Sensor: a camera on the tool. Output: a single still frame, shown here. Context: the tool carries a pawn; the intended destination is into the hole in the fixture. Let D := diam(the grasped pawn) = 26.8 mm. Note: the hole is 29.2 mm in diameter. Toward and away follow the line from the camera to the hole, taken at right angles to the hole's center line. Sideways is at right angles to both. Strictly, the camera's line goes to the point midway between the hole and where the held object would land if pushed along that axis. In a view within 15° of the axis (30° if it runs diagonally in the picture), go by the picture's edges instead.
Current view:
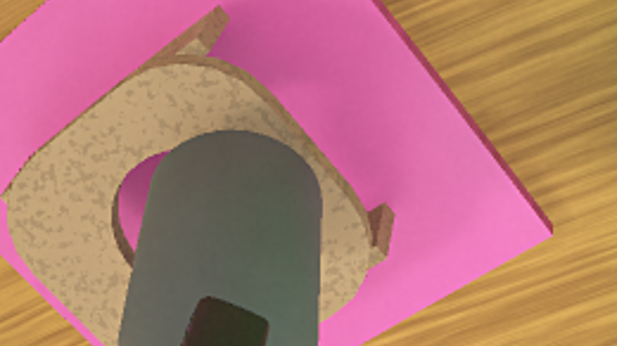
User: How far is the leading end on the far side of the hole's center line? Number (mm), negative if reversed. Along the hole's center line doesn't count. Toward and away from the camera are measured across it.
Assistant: -11
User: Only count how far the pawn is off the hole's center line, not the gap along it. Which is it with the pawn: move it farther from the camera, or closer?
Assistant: Move it farther from the camera, 11 mm.
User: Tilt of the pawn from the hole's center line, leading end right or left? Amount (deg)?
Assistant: Left, 9.6°
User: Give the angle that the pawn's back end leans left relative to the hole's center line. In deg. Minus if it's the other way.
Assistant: -9.6
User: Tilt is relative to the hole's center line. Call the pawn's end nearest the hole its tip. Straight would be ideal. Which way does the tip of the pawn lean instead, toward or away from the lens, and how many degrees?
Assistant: Toward the lens, 4.7°
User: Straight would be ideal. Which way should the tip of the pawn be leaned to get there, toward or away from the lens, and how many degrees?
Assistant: Away from the lens, 4.7°
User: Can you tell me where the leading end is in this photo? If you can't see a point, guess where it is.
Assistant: [235, 200]
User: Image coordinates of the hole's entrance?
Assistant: [197, 228]
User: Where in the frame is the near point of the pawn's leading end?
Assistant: [265, 136]
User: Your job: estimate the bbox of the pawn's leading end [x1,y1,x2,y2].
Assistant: [152, 130, 319, 264]
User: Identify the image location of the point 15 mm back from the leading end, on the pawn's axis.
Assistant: [227, 263]
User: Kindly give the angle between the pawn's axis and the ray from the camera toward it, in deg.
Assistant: 37.6°
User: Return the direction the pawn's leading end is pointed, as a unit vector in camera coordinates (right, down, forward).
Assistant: [-0.09, -0.74, 0.67]
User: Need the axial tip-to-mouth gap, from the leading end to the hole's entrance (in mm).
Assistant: 5 mm
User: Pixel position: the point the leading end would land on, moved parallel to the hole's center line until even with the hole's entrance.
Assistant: [242, 184]
